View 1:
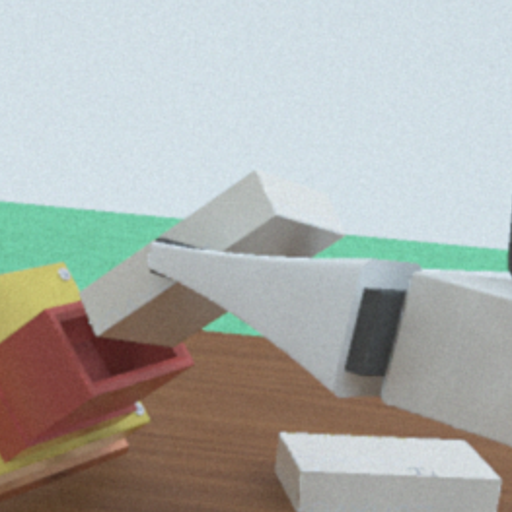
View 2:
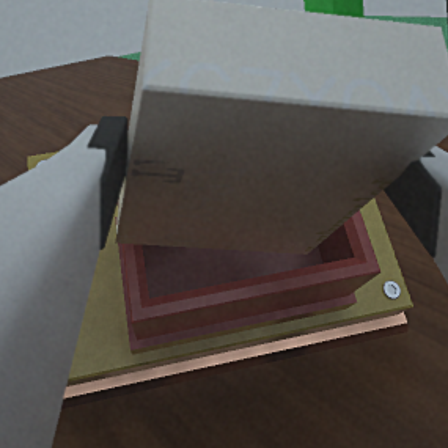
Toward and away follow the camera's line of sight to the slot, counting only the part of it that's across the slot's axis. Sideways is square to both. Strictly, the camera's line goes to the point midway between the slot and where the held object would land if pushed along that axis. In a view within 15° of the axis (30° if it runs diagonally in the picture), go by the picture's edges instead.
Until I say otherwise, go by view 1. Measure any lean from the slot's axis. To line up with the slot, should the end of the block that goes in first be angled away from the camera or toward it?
away
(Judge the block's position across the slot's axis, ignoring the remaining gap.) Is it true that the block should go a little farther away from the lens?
Yes
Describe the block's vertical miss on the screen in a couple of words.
Too far up
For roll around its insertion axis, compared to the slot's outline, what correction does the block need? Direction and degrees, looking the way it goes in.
Counterclockwise 12°
